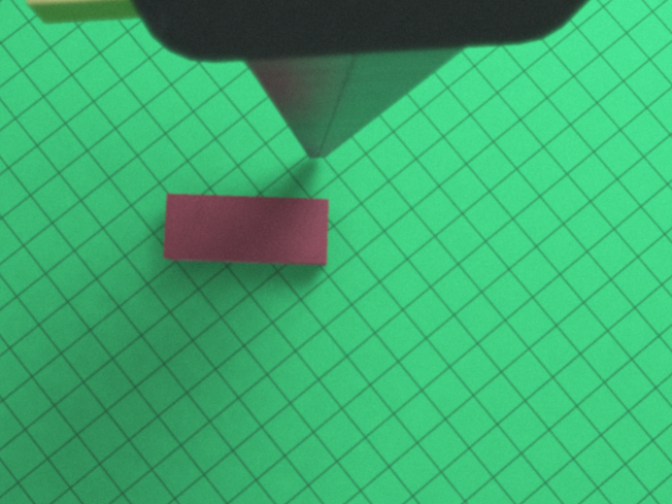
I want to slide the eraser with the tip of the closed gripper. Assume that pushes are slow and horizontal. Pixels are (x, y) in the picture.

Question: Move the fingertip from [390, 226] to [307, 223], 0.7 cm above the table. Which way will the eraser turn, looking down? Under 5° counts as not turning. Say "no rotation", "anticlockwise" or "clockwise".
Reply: no rotation
